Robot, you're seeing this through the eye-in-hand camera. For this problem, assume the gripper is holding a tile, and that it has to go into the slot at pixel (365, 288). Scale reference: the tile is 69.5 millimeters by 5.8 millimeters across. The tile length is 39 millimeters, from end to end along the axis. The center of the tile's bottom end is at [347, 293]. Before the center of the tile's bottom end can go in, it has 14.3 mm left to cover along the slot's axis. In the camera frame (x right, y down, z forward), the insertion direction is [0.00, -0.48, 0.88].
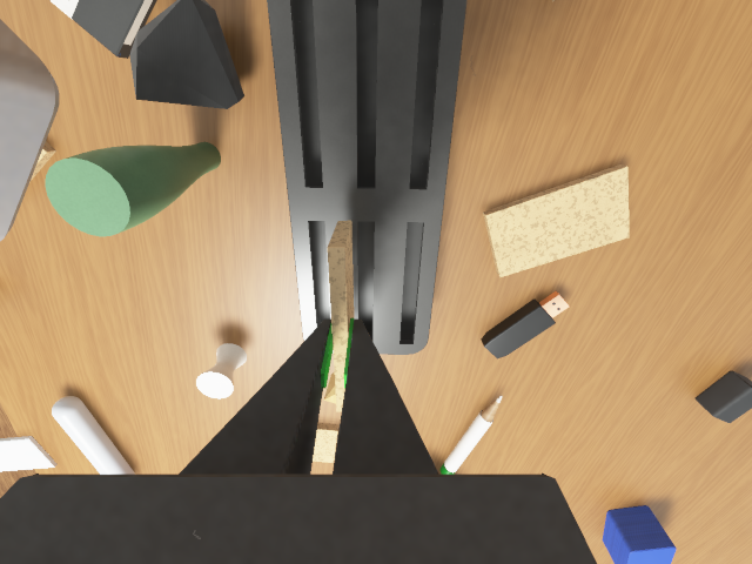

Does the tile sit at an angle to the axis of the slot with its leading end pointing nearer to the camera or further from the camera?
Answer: Further

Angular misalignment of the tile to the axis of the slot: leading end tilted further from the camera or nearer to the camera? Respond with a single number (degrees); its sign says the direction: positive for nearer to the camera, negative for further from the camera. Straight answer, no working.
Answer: -5.6

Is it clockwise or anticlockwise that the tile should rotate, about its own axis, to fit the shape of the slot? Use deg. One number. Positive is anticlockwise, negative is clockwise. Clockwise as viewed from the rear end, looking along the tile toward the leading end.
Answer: -0.9

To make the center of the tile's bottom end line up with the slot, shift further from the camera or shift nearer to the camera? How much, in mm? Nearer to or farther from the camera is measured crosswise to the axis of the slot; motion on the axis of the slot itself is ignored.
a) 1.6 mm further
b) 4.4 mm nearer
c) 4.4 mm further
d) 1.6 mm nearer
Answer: c

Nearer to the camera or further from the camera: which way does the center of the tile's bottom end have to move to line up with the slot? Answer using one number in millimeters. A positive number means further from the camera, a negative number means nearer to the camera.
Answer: 4.4
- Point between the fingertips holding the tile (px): [343, 324]
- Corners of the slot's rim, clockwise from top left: [357, 221], [374, 221], [372, 343], [358, 343]
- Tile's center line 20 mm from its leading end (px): [344, 313]
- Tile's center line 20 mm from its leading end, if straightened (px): [344, 317]
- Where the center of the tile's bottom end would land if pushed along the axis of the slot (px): [349, 279]
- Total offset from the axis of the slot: 9.9 mm
